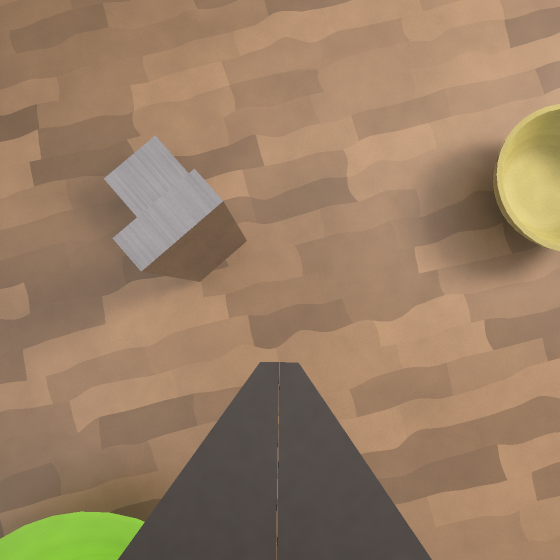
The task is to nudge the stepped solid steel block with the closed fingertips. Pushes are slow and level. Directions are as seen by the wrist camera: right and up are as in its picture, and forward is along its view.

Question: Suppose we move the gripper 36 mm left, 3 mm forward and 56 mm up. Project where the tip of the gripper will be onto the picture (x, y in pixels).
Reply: (185, 225)

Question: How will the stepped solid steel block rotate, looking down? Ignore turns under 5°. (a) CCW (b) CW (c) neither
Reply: c
